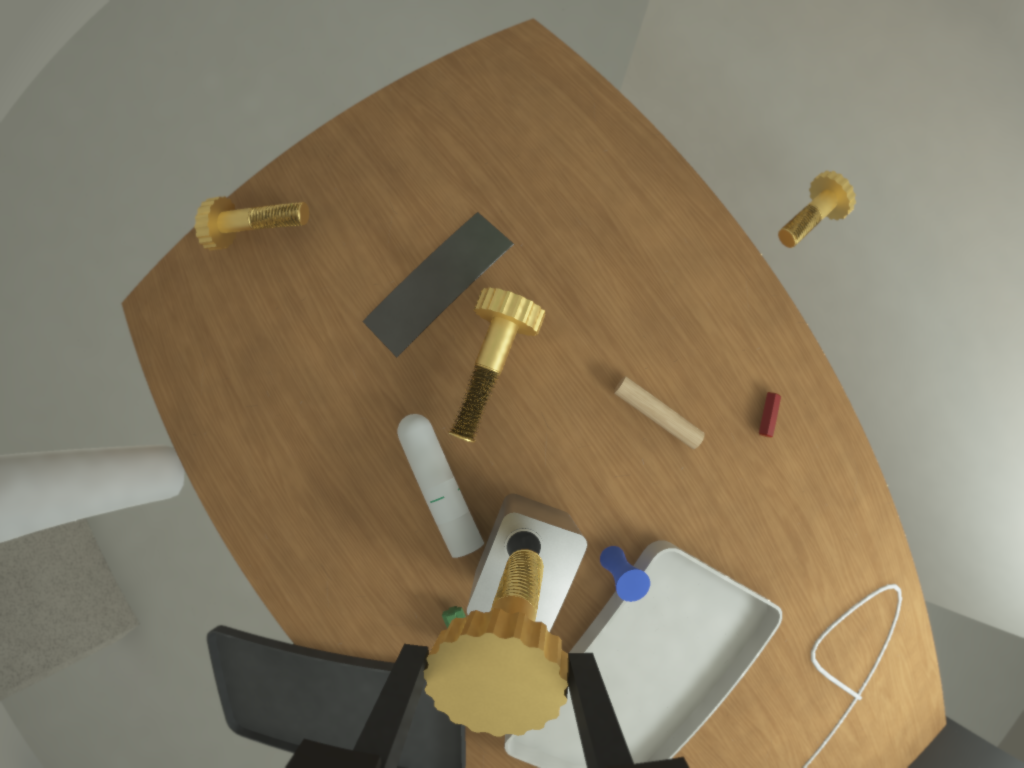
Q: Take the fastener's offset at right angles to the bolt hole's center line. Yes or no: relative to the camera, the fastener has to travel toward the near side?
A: Yes

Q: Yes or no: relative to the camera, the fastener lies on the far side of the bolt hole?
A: Yes

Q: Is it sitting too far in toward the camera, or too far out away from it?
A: Too far out away from it

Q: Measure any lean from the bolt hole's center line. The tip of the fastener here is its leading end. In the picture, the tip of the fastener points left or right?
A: right

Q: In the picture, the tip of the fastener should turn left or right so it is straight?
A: left

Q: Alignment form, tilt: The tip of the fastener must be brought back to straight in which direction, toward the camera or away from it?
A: The tip must be brought back 6° away from the camera.

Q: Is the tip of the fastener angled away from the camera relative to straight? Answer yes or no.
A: no

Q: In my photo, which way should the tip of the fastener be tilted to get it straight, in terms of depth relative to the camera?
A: Away from the camera
